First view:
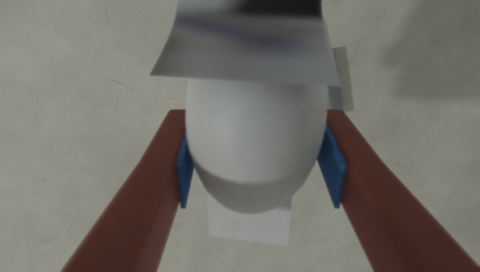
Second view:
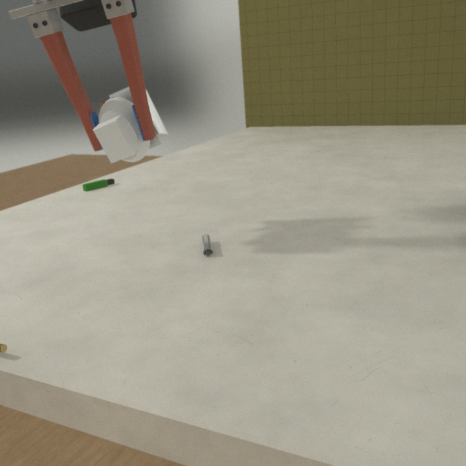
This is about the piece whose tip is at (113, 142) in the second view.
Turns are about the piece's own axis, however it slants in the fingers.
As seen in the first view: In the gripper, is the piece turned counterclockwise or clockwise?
clockwise

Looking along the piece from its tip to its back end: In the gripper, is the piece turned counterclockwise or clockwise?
counterclockwise

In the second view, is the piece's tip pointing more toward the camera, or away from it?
toward

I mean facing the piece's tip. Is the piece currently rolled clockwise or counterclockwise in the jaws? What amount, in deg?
counterclockwise, 10°

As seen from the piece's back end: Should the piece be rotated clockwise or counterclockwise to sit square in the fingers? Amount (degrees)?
counterclockwise, 10°
